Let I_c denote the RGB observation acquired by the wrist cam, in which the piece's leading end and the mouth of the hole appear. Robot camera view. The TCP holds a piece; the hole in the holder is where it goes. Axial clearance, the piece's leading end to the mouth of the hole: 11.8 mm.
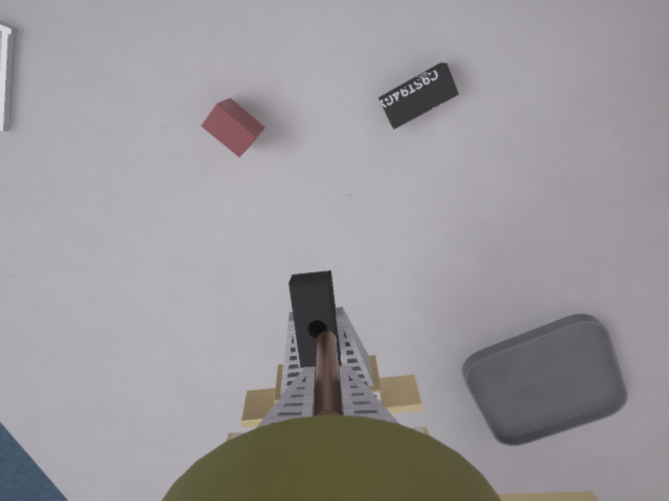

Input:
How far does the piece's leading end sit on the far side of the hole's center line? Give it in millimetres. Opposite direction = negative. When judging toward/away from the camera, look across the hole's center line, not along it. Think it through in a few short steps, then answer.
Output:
Tip at (326, 340), hole at (317, 329)
Gap along the axis ≈ 11.8 mm
Pushed straight in, it lands at (327, 328)
Its miss has a component of 1.5 px towards the camera
Scale that way ≈ 2.08 px/mm
Offset = 1.5 / 2.08 = 0.7 mm
Final answer: -0.7
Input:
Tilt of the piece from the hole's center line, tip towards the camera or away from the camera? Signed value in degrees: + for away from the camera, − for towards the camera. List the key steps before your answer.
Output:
If it were straight, the piece would be seen about 25° from end-on
It's seen about 25° from end-on
Its rear end leans 25 - 25 = 0°
Final answer: 0
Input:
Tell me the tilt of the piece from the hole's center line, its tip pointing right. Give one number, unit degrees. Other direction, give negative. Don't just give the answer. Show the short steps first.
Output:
Tip at (326, 340)
30 mm back along its center line: (327, 377)
If it were straight, that would be at (324, 377)
The difference has a component of 2.9 px right
At about 2.88 px/mm, that's 2.9 / 2.88 = 1.0 mm
Its rear end leans asin(1.0 / 30) = 2° that way, so its tip points left
Final answer: -2
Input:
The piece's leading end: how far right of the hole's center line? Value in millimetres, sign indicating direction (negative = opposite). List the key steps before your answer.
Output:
Tip at (326, 340), hole at (317, 329)
Gap along the axis ≈ 11.8 mm
Pushed straight in, it lands at (327, 328)
Its miss has a component of 9.8 px right
Scale that way ≈ 2.23 px/mm
Offset = 9.8 / 2.23 = 4.4 mm
Final answer: 4.4
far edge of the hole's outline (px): (316, 338)
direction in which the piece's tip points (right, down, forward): [-0.03, -0.22, 0.98]
